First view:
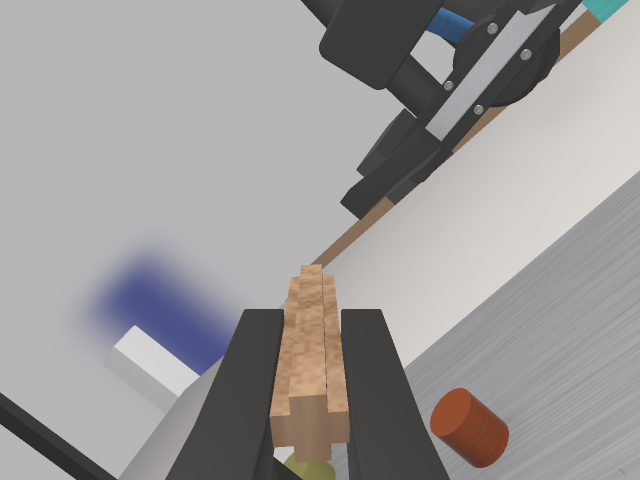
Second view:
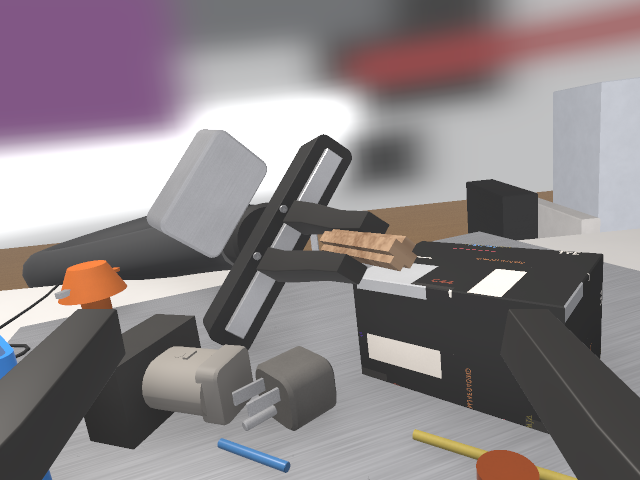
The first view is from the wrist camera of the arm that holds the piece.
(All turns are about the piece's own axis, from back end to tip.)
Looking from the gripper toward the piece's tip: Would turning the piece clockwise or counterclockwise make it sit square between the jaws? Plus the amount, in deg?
clockwise, 4°
